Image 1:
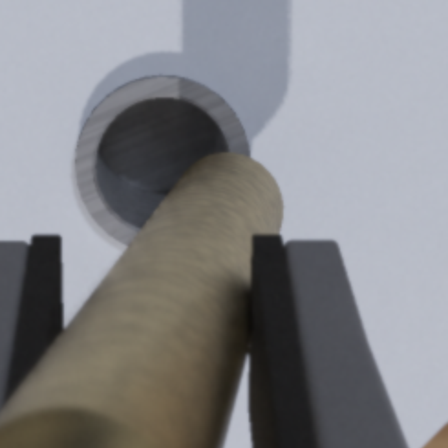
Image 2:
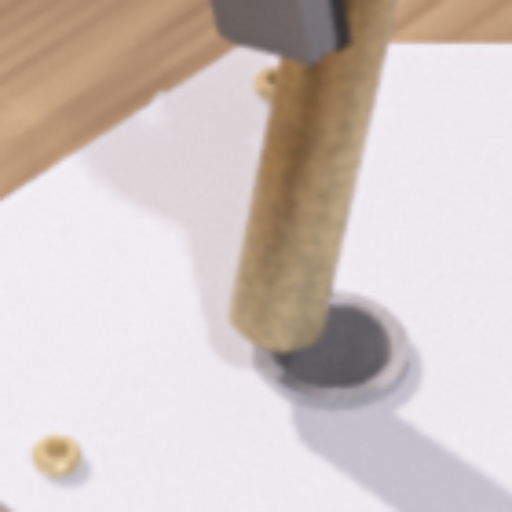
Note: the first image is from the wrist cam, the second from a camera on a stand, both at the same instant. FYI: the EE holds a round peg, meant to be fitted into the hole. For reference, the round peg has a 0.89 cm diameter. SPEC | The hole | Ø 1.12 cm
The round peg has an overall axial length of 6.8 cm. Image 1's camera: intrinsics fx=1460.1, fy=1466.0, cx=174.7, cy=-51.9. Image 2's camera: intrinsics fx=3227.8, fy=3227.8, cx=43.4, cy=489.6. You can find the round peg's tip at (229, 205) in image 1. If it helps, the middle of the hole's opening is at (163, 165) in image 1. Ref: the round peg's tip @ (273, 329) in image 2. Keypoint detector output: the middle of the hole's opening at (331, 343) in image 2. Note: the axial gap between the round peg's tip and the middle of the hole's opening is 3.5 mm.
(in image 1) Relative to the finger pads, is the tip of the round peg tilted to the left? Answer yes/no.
No
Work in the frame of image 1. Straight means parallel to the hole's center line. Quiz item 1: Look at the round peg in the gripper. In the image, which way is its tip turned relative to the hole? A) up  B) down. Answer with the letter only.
B
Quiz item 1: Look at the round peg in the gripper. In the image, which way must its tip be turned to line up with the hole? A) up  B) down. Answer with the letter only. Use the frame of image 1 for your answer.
A
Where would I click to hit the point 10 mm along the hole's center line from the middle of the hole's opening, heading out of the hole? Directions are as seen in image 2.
(337, 264)
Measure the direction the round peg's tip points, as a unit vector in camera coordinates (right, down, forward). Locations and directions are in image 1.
[0.12, 0.00, 0.99]
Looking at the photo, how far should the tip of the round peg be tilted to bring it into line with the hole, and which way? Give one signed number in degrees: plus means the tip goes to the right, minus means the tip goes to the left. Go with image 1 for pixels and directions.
-9°
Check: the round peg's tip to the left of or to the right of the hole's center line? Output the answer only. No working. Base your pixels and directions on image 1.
Right
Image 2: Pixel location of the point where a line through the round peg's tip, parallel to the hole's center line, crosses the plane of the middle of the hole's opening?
(272, 357)
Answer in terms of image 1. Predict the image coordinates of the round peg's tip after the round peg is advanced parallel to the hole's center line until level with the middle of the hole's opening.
(226, 197)
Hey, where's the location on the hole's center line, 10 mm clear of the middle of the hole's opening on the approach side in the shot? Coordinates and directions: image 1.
(167, 188)
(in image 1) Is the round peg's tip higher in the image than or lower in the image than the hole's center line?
Lower
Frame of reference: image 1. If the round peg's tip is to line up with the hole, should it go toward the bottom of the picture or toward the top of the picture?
Up
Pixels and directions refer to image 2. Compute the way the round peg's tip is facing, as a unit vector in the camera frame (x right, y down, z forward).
[-0.12, 0.74, 0.66]
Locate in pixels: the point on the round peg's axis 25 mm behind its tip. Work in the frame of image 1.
(195, 273)
